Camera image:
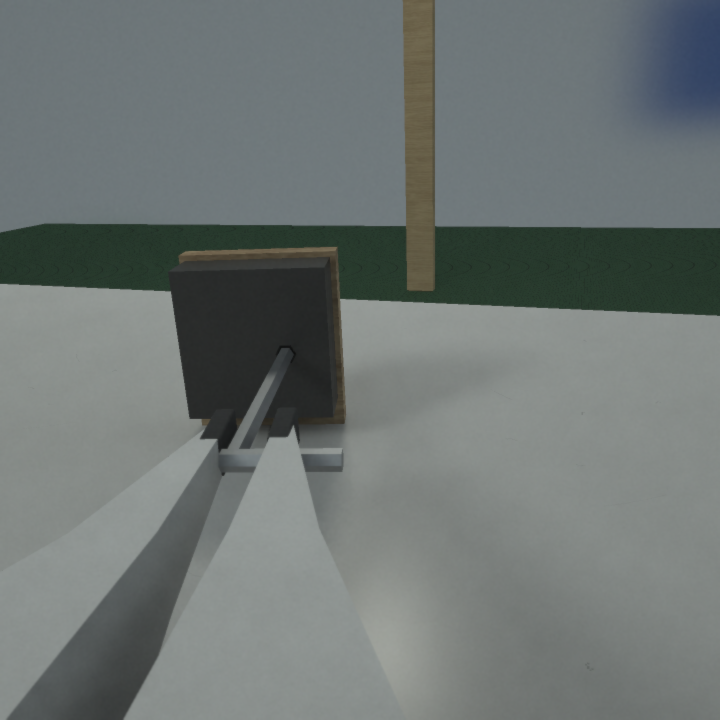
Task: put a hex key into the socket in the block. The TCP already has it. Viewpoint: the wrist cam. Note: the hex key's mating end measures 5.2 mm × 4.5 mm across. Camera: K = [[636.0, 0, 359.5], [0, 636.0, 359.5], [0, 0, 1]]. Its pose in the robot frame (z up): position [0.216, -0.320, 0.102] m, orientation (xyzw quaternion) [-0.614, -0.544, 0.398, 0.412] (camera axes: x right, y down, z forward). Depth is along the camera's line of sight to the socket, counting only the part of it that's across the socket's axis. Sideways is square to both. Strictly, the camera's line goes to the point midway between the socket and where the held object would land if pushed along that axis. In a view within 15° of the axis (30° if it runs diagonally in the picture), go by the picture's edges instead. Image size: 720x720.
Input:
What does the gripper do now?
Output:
It's lined up and straight, so guide it straight in.

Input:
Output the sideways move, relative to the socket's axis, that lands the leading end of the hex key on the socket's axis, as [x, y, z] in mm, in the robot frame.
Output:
[0.0, -0.1, 0.0]

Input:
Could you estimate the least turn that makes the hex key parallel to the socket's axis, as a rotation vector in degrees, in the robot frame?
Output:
[0, 0, 0]

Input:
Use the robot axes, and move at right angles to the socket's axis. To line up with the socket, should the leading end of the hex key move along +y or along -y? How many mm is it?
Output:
-y, 0.1 mm
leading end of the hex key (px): [286, 354]
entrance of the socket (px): [285, 354]
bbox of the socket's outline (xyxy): [277, 346, 294, 361]
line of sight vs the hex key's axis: 22°

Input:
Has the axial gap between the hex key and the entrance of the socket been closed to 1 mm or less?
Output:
yes
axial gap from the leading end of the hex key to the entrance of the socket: 0.2 mm
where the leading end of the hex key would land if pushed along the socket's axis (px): [286, 354]
